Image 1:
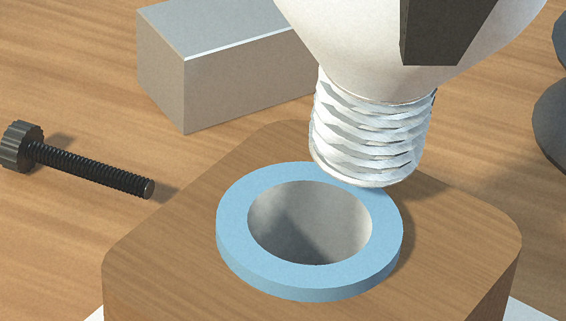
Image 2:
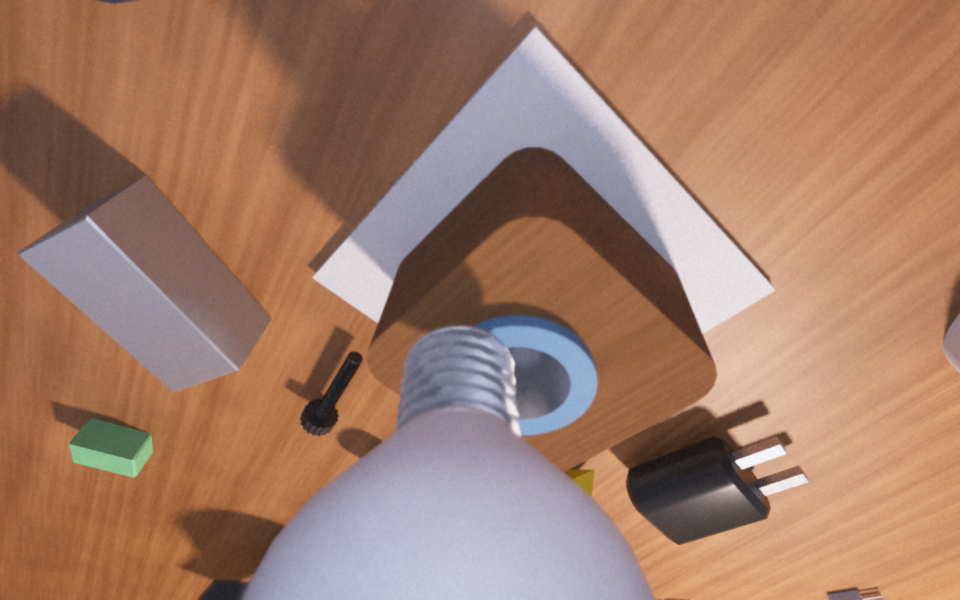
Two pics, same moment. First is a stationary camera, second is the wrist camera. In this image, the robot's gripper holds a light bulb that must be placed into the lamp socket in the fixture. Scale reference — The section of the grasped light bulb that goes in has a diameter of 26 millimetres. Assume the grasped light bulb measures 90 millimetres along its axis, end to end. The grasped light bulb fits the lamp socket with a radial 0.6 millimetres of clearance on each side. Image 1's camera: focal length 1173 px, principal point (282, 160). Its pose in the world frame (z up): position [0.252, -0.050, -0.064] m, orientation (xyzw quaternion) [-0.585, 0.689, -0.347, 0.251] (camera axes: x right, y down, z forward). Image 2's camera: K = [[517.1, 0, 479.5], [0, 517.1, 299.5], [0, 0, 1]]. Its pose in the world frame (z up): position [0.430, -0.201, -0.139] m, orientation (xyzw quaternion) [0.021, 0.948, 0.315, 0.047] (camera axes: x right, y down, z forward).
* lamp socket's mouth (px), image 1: (309, 221)
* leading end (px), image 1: (363, 150)
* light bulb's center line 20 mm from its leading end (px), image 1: (377, 82)
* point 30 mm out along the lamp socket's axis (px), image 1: (320, 110)
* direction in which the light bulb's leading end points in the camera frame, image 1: [-0.10, 0.71, 0.69]
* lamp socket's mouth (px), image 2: (518, 385)
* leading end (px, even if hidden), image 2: (459, 364)
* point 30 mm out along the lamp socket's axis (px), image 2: (516, 486)
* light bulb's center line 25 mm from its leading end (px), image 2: (456, 451)
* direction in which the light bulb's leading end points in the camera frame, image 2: [-0.01, -0.58, 0.81]
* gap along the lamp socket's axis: 7.5 mm
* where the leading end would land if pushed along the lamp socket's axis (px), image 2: (462, 343)
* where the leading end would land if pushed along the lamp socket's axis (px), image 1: (360, 175)
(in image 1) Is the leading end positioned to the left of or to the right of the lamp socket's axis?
right
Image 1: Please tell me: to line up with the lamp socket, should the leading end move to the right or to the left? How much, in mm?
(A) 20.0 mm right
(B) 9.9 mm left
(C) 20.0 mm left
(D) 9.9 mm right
B
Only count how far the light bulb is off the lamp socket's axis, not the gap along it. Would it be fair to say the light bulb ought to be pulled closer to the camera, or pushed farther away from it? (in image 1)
pulled
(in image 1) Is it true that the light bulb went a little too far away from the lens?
Yes
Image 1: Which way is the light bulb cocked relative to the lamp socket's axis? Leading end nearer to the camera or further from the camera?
further
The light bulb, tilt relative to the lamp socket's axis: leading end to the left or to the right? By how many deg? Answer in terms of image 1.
3° left
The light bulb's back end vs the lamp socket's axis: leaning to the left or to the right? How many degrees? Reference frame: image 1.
3° right
